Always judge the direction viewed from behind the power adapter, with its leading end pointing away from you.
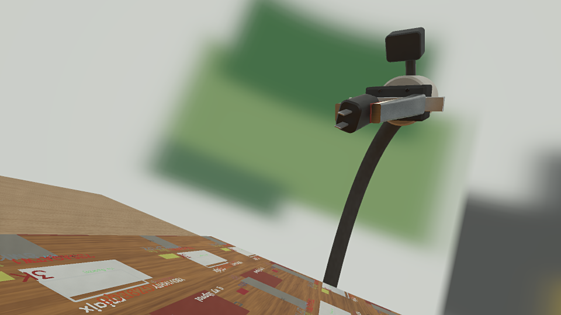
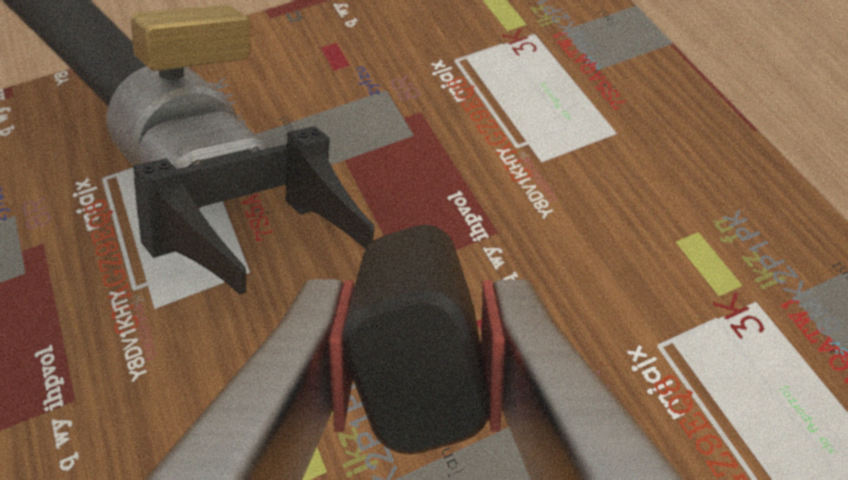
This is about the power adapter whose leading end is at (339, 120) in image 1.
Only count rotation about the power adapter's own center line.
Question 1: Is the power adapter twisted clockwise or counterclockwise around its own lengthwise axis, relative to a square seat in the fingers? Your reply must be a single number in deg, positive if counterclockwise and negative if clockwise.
+18
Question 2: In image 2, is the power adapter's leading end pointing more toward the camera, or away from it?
Away
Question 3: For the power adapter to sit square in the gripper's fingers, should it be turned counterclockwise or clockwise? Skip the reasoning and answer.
Clockwise
